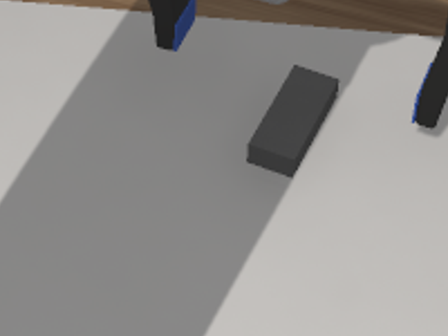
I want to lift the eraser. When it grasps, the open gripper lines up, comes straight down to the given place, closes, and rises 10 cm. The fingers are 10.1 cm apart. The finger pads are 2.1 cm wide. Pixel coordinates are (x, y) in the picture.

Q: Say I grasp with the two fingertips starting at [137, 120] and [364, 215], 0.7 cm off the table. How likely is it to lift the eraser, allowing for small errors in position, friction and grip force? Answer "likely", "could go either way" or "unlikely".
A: could go either way
